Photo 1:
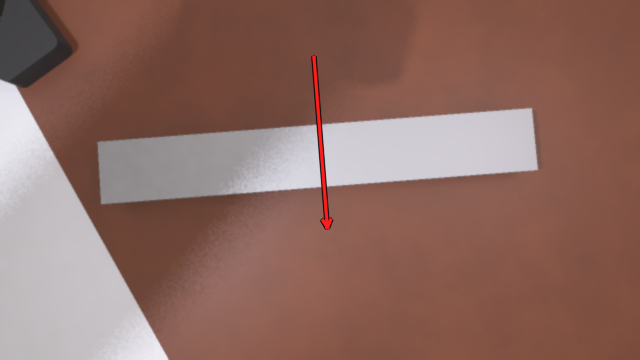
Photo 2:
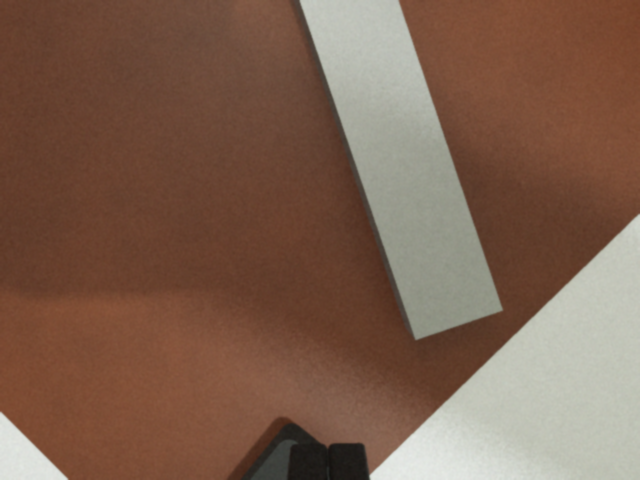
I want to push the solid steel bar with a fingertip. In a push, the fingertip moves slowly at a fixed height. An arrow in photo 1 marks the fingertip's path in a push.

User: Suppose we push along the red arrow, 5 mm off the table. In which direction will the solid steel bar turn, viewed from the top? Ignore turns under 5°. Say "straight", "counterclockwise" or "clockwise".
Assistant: clockwise
